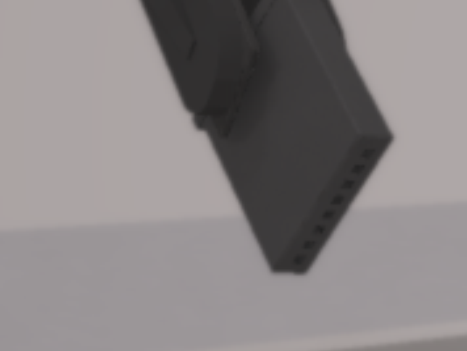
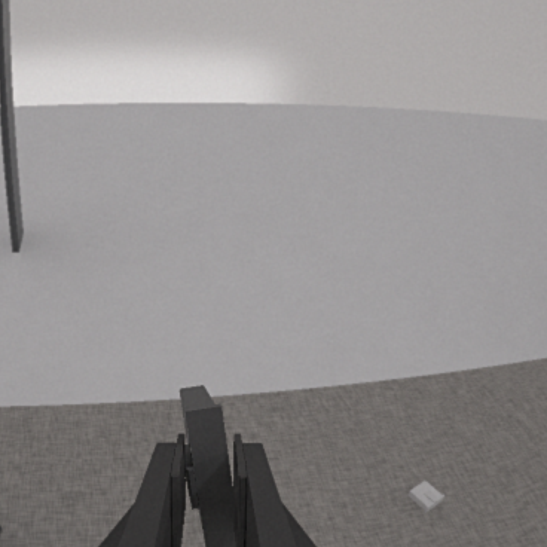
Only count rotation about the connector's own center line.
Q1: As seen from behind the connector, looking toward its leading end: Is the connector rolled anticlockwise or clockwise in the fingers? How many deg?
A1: Anticlockwise, 8°
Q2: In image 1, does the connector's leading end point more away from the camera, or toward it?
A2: Toward
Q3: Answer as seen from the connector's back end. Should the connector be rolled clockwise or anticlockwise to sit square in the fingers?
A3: Clockwise
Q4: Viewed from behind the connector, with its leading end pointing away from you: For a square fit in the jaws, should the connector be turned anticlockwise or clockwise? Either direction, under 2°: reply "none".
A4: Clockwise
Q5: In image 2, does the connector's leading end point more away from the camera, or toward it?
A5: Away
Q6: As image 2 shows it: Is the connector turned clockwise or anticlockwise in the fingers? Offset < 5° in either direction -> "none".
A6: Anticlockwise
